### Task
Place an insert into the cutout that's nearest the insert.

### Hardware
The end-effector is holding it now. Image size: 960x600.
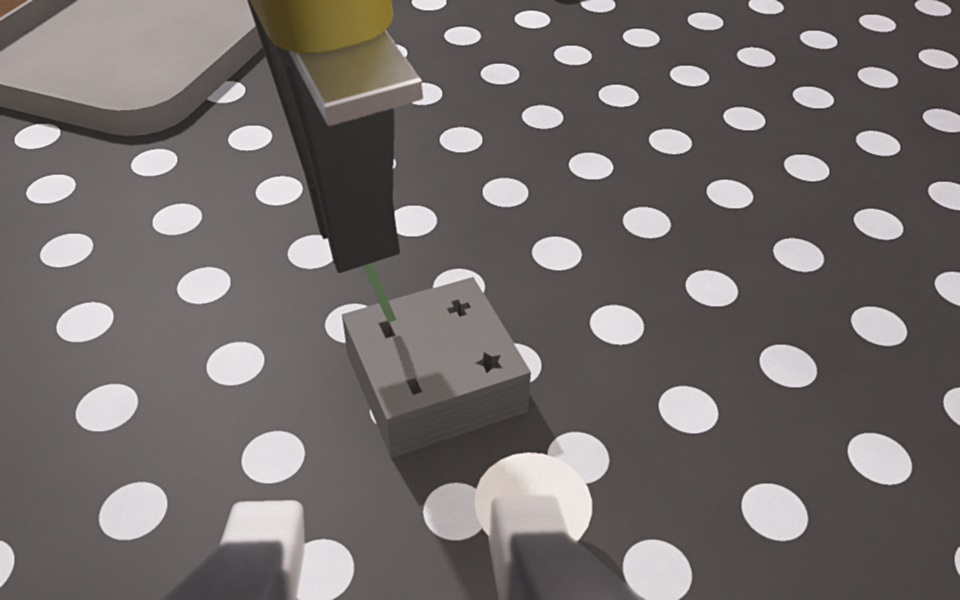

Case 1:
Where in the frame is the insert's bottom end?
(389, 315)

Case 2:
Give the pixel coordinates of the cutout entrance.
(387, 329)

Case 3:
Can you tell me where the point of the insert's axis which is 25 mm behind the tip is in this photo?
(369, 269)

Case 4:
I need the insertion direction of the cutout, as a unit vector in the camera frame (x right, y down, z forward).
[-0.02, 0.70, 0.71]

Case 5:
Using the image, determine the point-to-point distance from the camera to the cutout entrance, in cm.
34.0 cm

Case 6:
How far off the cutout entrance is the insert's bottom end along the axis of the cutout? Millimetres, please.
8.7 mm

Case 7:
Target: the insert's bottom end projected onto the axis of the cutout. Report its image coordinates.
(385, 313)

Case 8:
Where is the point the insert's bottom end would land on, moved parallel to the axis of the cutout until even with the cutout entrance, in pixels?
(390, 330)

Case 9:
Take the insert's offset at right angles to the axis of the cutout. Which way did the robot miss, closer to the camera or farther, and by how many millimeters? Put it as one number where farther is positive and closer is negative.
-1.0 mm

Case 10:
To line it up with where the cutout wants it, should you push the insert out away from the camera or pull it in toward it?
Push out

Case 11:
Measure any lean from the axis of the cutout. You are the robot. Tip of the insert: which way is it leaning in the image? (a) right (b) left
a

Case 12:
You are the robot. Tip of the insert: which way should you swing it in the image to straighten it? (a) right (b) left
b

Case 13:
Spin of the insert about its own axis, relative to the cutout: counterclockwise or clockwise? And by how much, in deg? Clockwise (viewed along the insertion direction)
0.0°

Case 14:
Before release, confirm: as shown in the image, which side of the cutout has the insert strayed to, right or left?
Right

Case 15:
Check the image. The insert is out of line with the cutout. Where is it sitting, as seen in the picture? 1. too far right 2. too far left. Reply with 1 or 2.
1
